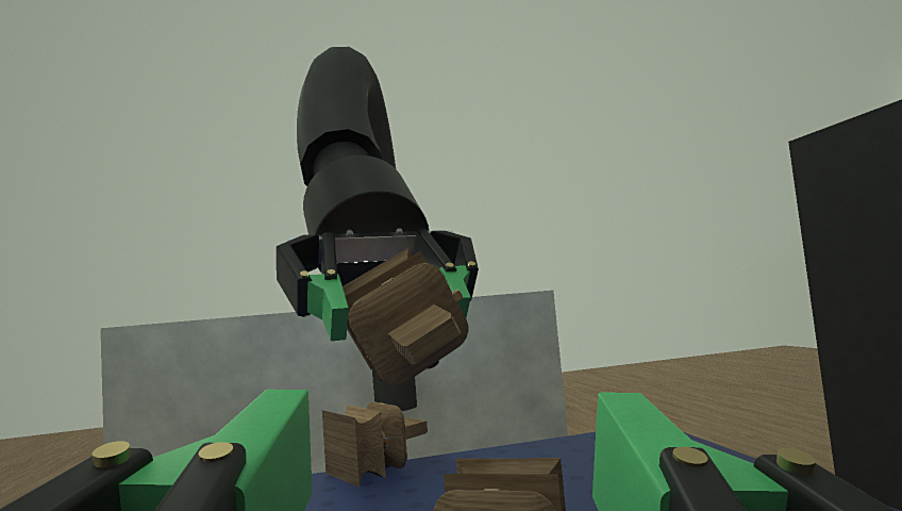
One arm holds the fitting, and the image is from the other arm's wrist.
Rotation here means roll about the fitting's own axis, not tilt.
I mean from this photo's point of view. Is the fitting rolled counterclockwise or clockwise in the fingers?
Counterclockwise
